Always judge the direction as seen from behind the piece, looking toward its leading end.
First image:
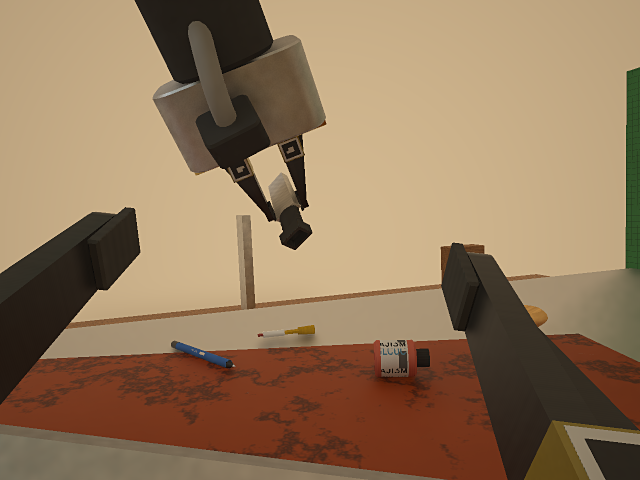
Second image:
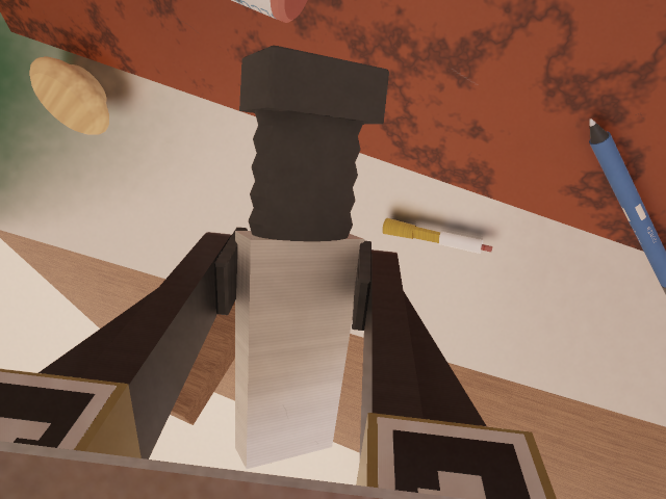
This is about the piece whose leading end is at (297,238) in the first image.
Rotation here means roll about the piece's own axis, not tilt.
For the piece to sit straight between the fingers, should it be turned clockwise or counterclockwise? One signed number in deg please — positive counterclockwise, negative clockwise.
31.8
